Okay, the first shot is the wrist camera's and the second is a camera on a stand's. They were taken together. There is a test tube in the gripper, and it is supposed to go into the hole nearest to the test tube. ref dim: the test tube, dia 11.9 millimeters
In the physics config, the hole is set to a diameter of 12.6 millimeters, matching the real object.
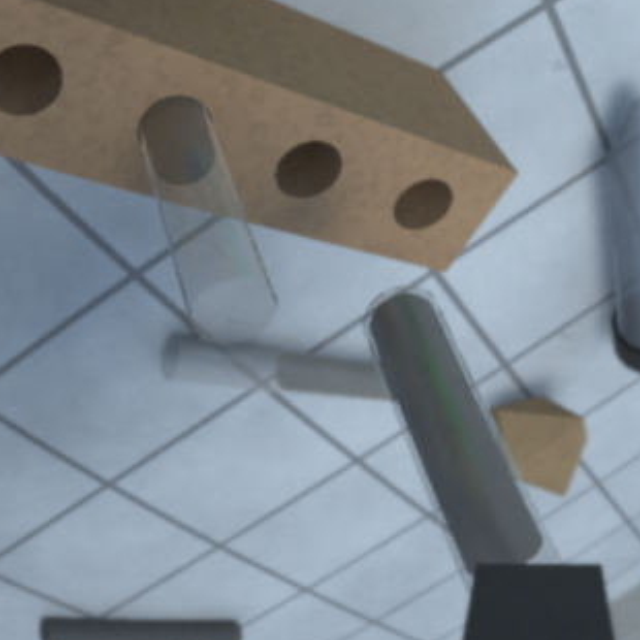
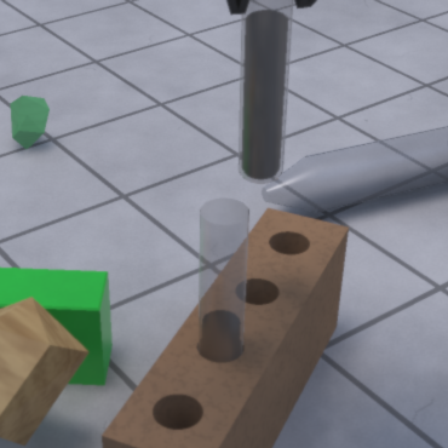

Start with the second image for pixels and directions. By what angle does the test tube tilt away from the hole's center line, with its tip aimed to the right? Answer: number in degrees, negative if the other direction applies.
0.7

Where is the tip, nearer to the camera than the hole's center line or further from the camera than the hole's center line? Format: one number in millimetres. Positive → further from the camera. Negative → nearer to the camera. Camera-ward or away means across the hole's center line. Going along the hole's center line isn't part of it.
2

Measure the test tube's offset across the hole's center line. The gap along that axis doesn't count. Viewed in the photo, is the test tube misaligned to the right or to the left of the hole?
Left

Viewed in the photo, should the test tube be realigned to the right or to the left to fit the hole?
Right

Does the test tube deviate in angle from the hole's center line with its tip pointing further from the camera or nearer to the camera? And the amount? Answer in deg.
5.2° further

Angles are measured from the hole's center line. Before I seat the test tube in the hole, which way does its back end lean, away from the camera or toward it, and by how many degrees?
Toward the camera, by 5.2 degrees.
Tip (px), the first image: (398, 312)
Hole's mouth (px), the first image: (308, 170)
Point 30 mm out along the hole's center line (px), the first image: (364, 283)
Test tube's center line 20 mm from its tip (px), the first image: (441, 411)
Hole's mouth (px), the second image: (257, 291)
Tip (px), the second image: (260, 171)
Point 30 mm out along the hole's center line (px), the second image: (262, 202)
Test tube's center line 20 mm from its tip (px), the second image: (263, 106)
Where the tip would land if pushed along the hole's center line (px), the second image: (254, 286)
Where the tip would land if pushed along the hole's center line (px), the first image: (322, 165)

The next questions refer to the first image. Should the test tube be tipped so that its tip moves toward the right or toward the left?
Its tip should move toward the left.

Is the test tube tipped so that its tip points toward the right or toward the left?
Its tip points toward the right.
